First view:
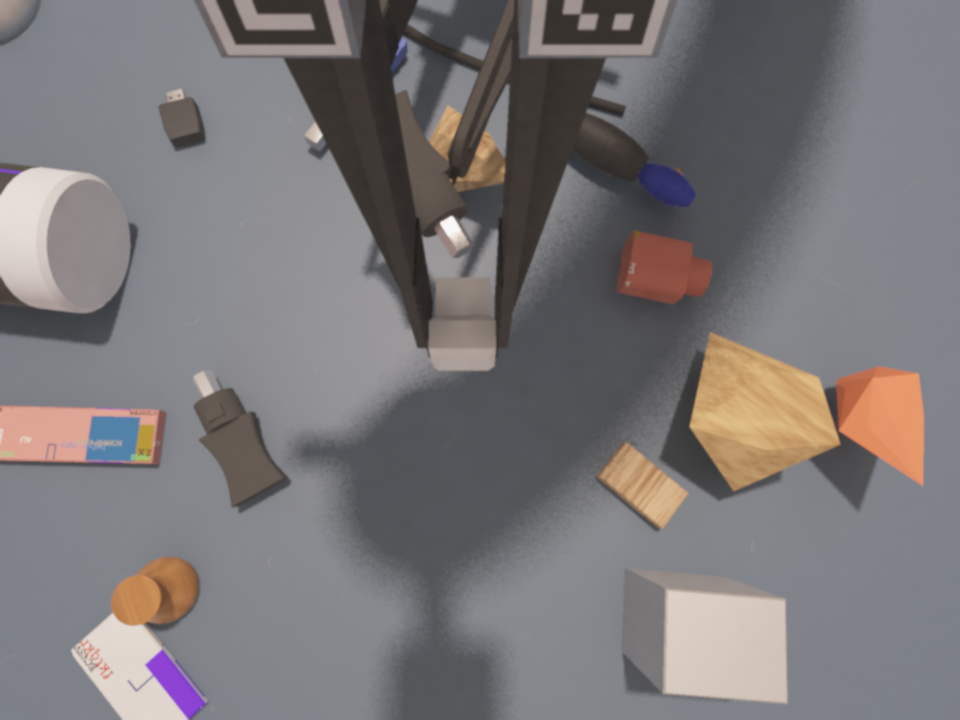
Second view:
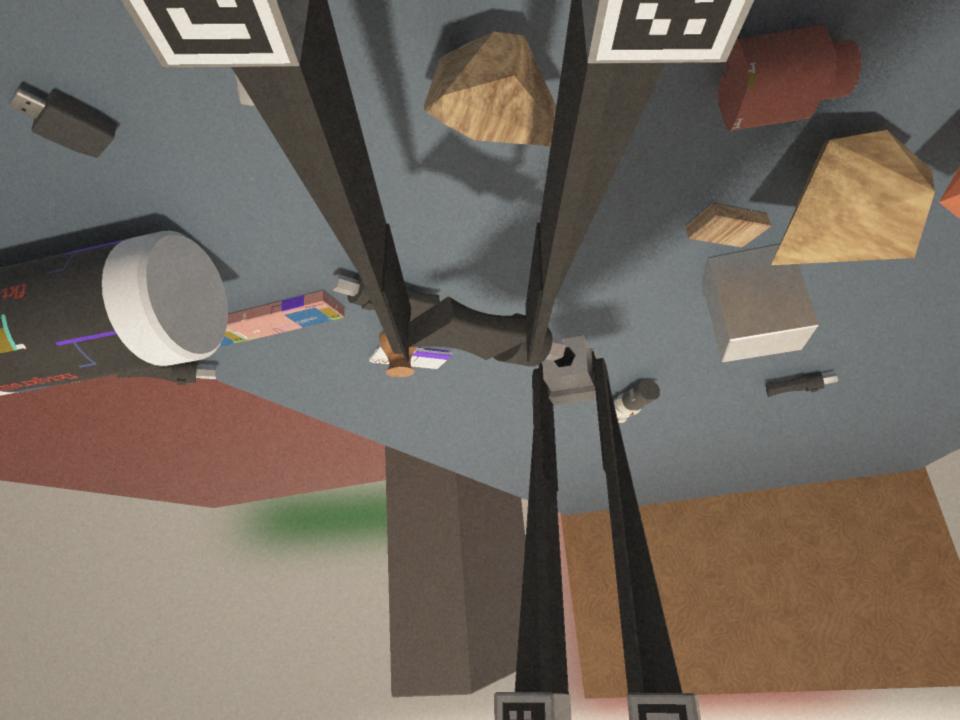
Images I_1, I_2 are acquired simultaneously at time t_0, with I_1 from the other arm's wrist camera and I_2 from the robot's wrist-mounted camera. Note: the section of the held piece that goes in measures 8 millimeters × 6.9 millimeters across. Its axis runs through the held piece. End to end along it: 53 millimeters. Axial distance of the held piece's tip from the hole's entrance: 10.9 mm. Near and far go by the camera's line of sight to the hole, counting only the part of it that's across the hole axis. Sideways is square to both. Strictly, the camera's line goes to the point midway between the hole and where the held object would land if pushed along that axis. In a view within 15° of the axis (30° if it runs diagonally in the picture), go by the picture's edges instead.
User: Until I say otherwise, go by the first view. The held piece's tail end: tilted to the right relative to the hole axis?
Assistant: No
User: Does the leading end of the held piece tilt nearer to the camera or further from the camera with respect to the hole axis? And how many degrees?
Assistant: Further, 8.9 degrees
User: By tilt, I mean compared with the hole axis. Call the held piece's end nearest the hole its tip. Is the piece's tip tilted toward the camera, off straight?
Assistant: No.
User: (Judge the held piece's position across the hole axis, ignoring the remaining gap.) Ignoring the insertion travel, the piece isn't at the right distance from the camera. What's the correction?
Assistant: Move it farther from the camera.
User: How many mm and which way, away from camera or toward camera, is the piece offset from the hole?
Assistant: 2.1 mm toward the camera.
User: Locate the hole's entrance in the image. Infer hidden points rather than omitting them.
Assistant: (463, 287)
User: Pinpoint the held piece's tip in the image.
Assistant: (463, 251)
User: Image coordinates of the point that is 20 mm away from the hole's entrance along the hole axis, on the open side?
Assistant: (464, 228)
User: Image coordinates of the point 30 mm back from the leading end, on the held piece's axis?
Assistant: (413, 170)
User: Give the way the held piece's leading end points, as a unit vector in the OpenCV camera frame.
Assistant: [0.52, 0.85, -0.11]
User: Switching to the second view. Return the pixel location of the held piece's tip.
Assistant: (557, 349)
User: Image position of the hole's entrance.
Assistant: (563, 357)
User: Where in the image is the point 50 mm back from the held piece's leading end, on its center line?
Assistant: (435, 324)
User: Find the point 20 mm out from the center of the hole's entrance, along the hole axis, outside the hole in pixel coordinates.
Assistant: (550, 331)
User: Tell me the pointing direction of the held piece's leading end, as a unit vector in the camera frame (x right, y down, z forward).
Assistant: [0.77, 0.13, 0.63]
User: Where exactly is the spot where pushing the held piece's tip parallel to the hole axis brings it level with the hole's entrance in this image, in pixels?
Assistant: (564, 362)
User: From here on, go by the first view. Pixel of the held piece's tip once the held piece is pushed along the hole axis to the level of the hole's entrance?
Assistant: (463, 284)
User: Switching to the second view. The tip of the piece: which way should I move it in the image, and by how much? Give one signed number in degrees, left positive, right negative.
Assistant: 32.5°
